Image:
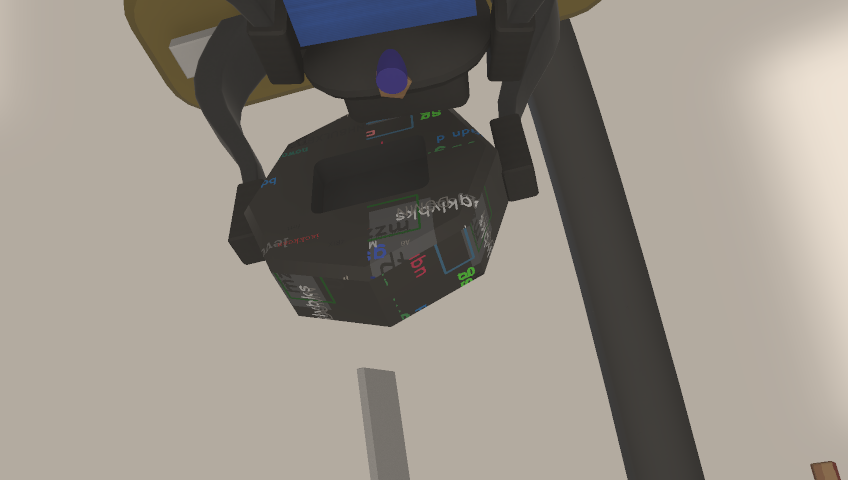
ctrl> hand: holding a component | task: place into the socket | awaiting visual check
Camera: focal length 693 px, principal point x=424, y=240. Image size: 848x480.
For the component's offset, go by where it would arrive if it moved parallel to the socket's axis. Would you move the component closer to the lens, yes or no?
Yes
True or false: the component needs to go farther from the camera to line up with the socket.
False
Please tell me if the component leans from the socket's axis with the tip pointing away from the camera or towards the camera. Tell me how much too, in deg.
away, 4°
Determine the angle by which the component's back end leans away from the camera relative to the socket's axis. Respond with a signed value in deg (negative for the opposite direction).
-4
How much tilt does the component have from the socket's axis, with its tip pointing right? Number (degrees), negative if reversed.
-3
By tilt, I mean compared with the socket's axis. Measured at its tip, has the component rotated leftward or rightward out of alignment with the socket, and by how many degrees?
Leftward, 3°
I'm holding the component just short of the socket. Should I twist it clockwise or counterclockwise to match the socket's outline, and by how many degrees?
Counterclockwise, 4 degrees.
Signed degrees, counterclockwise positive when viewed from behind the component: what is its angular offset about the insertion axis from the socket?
-4
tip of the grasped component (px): x=410, y=90
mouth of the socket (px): x=369, y=173
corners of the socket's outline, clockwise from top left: x=314, y=161, x=424, y=133, x=430, y=186, x=310, y=215
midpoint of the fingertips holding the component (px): x=395, y=63
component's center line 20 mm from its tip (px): x=388, y=4
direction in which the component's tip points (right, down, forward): [0.19, 0.64, 0.74]
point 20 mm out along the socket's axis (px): x=336, y=94
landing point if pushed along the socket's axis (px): x=422, y=125
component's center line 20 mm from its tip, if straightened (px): x=382, y=3
